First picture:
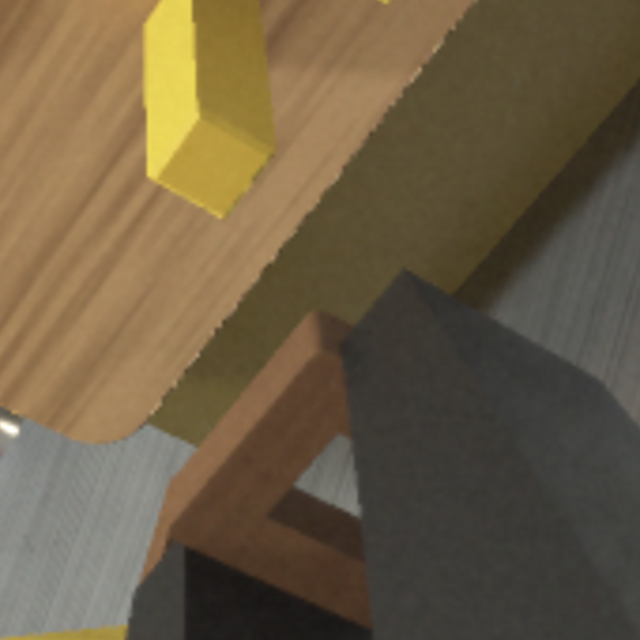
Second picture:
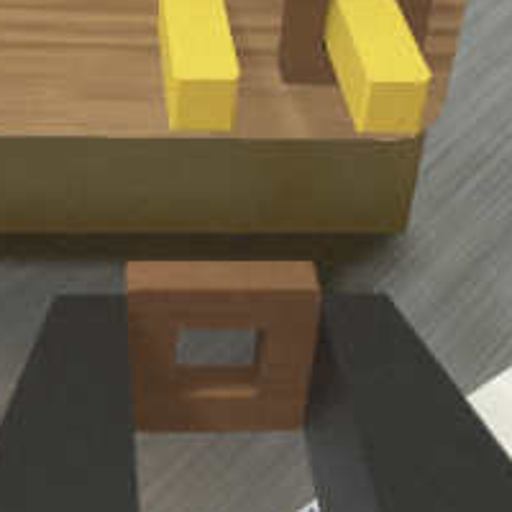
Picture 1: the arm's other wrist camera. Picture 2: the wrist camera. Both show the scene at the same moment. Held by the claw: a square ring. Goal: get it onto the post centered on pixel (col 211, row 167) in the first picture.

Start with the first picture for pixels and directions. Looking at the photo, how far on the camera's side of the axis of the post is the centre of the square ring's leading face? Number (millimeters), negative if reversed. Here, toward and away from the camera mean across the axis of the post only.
-6.3

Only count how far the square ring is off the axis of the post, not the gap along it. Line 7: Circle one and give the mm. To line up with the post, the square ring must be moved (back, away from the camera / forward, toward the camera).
Forward, toward the camera, 6.3 mm

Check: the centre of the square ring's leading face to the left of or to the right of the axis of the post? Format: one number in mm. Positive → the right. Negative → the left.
6.9

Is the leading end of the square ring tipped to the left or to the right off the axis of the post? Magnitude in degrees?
0°
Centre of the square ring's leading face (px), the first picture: (346, 455)
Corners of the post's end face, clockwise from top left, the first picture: (199, 117), (267, 156), (223, 215), (156, 178)
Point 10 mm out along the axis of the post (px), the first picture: (216, 246)
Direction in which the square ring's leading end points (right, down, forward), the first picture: [-0.07, -0.67, 0.74]
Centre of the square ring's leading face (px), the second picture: (214, 333)
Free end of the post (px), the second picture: (204, 104)
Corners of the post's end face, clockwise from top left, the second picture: (178, 78), (234, 79), (230, 129), (175, 129)
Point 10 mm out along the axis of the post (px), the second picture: (213, 156)
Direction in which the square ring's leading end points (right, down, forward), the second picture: [-0.07, -0.66, 0.75]
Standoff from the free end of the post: 25.0 mm
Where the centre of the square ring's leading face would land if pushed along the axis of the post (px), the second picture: (193, 184)
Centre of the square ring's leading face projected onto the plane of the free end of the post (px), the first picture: (316, 235)

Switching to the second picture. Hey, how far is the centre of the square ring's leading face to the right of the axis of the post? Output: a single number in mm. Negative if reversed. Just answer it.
-2.3
